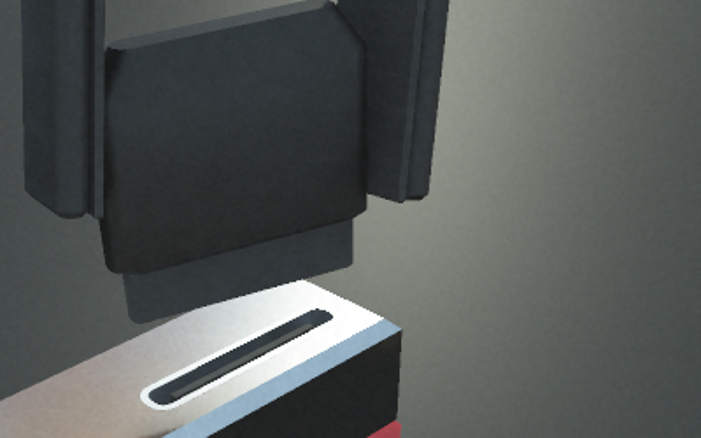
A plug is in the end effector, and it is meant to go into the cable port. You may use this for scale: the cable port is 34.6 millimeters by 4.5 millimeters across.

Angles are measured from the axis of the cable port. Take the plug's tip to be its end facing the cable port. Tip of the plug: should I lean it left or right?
Left.
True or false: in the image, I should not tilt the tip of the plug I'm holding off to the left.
False
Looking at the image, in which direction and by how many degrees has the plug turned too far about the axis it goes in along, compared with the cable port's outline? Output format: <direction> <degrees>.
clockwise 17
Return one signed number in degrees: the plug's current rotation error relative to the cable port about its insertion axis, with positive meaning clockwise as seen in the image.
17
